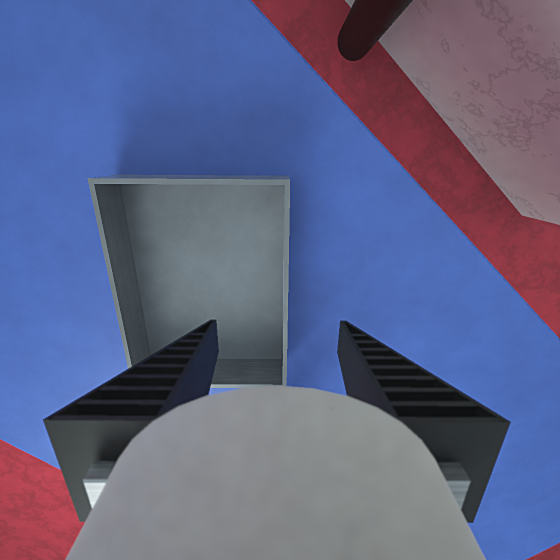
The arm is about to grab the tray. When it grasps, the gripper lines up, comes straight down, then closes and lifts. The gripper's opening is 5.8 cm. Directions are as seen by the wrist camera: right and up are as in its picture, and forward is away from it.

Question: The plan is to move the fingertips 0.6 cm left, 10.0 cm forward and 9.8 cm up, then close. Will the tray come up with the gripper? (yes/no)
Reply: no

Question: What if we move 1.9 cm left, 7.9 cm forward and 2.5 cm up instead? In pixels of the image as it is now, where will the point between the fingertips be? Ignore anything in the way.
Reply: (252, 282)

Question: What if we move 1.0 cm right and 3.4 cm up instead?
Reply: (299, 265)
